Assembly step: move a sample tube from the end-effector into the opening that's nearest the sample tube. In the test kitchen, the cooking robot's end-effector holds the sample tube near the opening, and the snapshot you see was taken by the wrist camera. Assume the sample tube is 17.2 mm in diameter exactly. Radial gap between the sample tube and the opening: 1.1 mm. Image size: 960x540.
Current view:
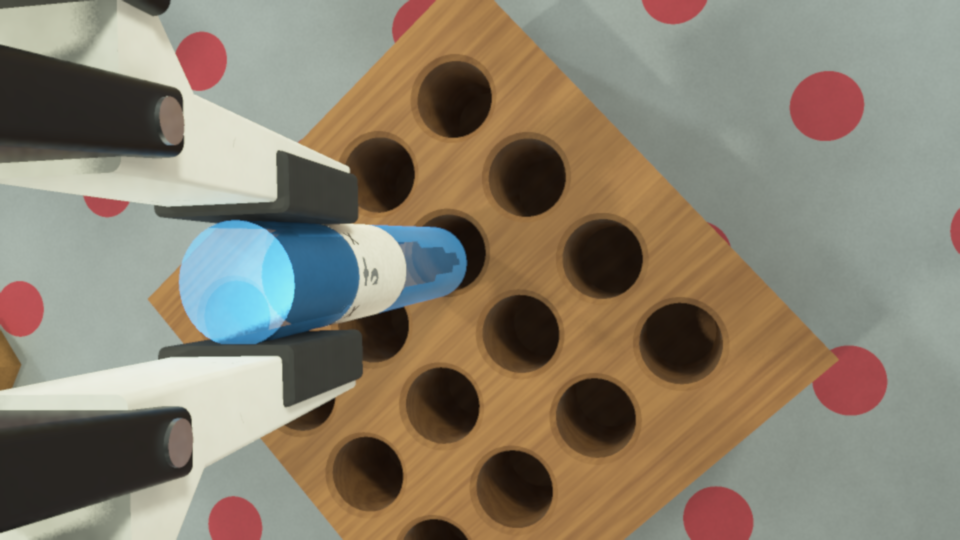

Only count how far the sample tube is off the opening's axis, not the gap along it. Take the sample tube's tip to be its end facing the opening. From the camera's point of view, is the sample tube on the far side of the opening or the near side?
The far side
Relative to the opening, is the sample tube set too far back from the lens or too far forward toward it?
Too far back from the lens, 2 mm.
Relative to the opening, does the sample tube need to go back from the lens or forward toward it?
Forward toward the lens, 2 mm.
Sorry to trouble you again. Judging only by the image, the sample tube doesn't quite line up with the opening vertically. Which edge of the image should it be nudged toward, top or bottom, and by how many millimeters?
Top, 2 mm
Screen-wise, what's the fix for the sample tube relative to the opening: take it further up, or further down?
Take it further up on the screen.
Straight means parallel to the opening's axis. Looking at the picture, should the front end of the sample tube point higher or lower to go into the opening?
lower
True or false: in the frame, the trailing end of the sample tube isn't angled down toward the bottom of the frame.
False
